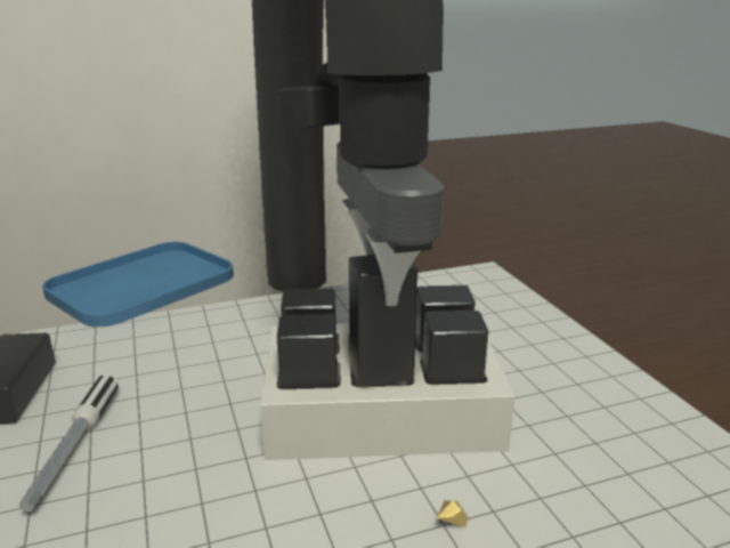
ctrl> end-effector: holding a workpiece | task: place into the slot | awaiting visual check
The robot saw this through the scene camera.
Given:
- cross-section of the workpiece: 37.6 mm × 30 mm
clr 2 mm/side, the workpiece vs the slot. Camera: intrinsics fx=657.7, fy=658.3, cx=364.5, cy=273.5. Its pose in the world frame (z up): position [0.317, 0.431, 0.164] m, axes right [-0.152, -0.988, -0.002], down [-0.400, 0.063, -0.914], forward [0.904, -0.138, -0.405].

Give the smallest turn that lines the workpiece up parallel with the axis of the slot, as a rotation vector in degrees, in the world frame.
[0, 0, 0]
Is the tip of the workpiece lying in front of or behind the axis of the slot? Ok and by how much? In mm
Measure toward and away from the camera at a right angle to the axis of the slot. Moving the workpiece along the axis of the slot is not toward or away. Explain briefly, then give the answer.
Lower end at (381, 372), slot at (381, 372)
Gap along the axis ≈ 1.8 mm
Pushed straight in, it lands at (381, 374)
Its miss has a component of 2.1 px toward the viewer
Scale that way ≈ 0.82 px/mm
Offset = 2.1 / 0.82 = 2.6 mm
So: In front, 2.6 mm
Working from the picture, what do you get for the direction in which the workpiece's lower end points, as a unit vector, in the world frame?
[0.00, 0.00, -1.00]
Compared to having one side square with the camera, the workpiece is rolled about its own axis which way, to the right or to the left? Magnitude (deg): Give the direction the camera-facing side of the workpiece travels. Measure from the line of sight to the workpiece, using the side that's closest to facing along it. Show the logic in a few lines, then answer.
Across its lower end, its midline runs from (355, 375) to (407, 368)
Square to the camera, that would run from (354, 371) to (408, 372)
So it's rolled about 16° to the right
So: Right, 16°
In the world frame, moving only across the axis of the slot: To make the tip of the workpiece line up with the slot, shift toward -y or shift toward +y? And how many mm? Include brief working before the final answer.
Move to the right ≈ -0.1 mm, along [-0.18, -0.98, 0.00]
Move away from the viewer ≈ 2.5 mm, along [0.98, -0.18, 0.00]
y: -0.1 × -0.98 + 2.5 × -0.18 = -0.4 mm
So: -y, 0.4 mm
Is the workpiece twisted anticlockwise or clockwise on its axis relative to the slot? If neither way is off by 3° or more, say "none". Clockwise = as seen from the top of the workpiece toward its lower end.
Anticlockwise
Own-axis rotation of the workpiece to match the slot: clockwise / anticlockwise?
Clockwise
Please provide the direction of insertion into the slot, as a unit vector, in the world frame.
[0.00, 0.00, -1.00]
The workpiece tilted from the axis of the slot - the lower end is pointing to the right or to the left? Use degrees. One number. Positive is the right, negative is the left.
0
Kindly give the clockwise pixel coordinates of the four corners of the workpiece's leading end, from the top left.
(350, 364), (401, 357), (414, 379), (360, 387)
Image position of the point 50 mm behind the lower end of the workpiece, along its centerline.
(382, 304)
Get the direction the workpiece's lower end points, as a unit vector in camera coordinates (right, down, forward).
[0.00, 0.91, 0.40]
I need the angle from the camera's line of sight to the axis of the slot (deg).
58°
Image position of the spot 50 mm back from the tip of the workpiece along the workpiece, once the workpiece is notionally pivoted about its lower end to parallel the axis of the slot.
(382, 304)
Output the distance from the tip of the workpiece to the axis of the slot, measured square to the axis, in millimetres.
2.5 mm
